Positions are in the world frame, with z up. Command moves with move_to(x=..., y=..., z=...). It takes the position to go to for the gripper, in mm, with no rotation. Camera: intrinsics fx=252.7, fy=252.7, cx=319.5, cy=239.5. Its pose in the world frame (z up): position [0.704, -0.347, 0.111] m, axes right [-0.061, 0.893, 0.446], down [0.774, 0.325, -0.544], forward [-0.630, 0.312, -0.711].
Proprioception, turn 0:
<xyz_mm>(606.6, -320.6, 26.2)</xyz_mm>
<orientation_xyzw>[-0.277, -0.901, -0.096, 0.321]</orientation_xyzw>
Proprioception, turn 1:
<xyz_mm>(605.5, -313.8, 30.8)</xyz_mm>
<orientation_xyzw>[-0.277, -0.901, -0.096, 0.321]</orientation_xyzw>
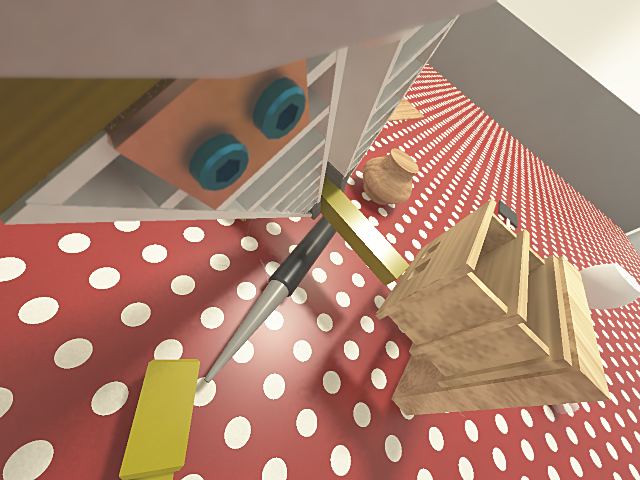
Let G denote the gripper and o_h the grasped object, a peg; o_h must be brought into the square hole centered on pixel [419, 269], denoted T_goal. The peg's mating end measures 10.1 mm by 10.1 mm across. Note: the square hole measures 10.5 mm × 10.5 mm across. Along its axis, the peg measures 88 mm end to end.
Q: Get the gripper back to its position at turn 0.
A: move_to(x=606.6, y=-320.6, z=26.2)
